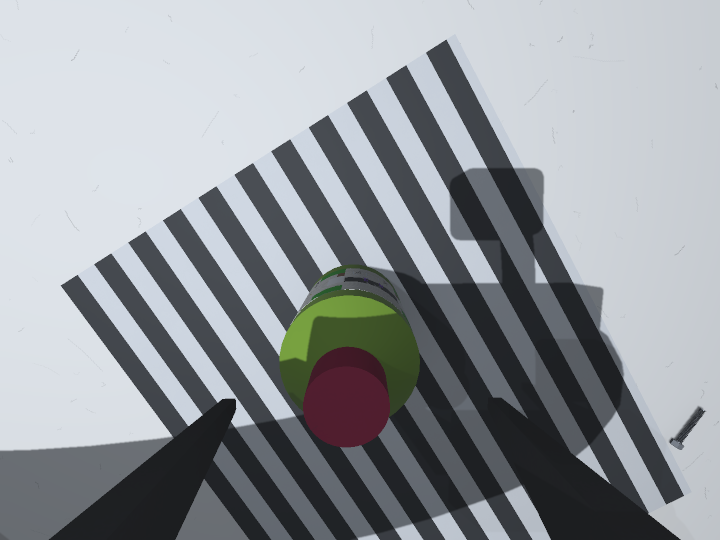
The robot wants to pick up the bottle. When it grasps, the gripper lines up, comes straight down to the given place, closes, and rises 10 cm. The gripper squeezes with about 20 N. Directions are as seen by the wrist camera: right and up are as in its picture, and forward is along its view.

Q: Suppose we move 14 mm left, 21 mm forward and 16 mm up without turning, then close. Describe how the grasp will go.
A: It slips out of the fingers as they lift.

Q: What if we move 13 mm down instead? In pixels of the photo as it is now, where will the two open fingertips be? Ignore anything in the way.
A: (235, 444) and (487, 443)

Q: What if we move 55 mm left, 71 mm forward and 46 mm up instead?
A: (171, 265) and (334, 265)

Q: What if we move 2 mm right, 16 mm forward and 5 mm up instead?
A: (254, 375) and (479, 374)

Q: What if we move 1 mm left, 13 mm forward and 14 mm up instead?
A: (243, 351) and (472, 350)
